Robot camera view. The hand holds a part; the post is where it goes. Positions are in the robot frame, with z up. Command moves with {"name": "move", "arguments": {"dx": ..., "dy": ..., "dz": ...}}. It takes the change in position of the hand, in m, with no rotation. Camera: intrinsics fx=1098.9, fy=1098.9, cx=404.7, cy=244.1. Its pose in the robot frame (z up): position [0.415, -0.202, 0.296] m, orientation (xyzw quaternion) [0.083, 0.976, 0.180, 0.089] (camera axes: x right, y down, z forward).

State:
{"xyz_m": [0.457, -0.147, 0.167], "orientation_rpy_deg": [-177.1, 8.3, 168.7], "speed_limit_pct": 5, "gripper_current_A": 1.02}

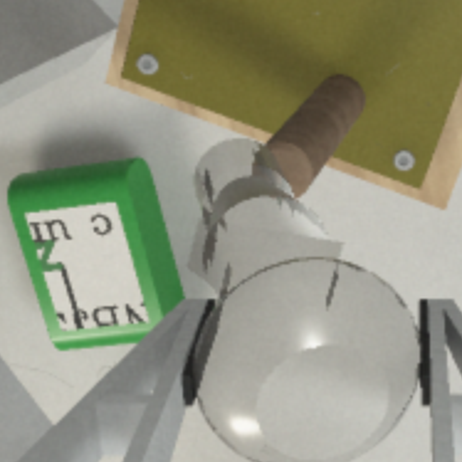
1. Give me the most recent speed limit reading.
5%
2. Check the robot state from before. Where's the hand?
[0.457, -0.147, 0.167]
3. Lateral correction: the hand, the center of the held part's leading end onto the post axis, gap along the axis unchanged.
{"name": "move", "arguments": {"dx": -0.006, "dy": 0.001, "dz": 0.000}}
